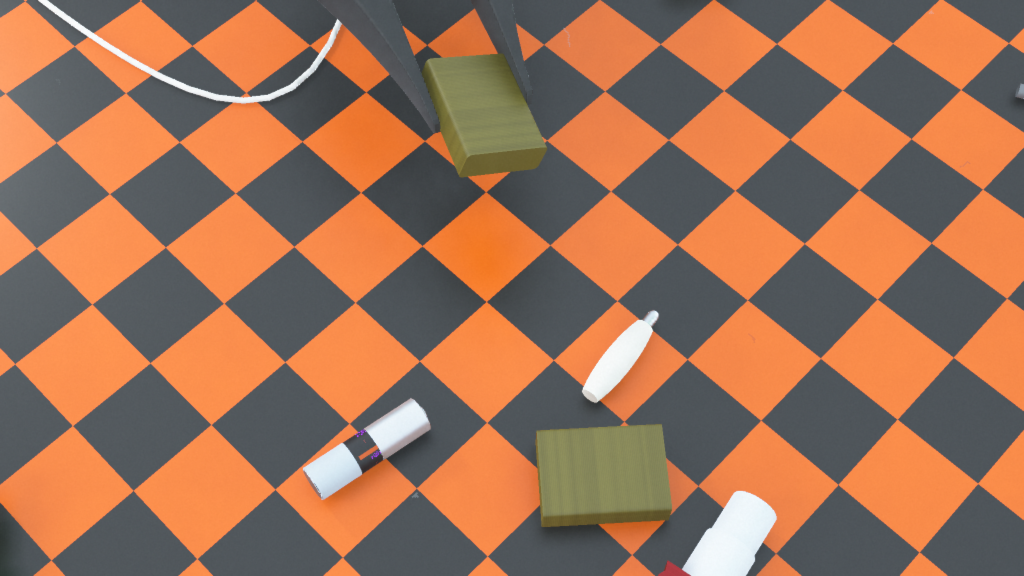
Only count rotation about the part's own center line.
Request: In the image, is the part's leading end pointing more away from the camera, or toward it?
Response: Toward
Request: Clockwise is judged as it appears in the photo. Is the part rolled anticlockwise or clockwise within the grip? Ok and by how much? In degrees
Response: 18° clockwise
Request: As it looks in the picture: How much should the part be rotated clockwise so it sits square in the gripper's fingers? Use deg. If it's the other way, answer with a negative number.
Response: -18
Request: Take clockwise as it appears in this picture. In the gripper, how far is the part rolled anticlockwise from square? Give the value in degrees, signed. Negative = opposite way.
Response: -18
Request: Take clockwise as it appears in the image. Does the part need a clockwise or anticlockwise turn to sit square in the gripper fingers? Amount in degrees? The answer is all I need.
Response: 18° anticlockwise
